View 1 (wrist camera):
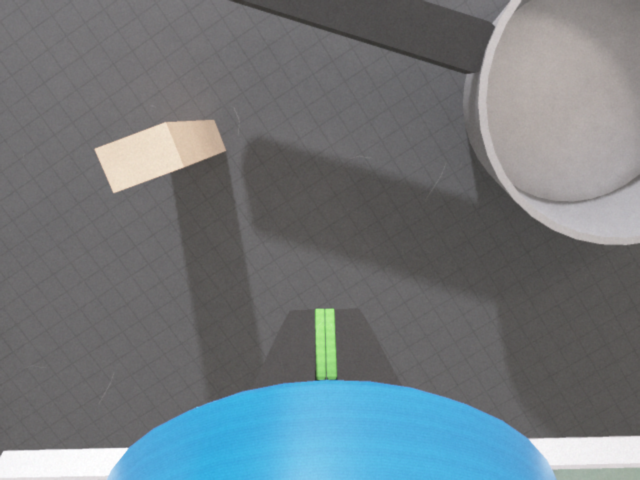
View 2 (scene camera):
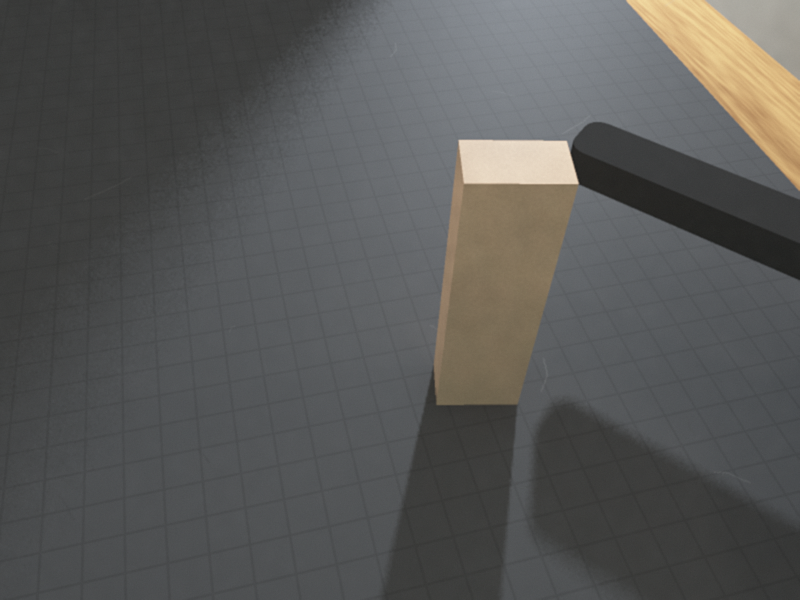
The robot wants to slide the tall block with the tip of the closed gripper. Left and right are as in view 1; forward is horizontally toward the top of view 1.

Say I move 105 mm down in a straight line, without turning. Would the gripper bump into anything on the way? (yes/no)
no
